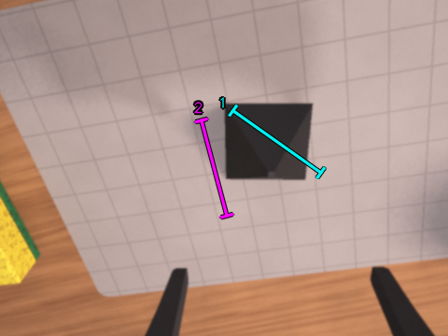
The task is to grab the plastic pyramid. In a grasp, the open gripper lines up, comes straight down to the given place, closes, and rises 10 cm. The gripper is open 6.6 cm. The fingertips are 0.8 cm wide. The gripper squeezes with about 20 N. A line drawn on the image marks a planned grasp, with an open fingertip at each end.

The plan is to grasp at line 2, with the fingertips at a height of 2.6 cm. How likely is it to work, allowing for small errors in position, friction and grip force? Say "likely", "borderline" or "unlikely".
unlikely
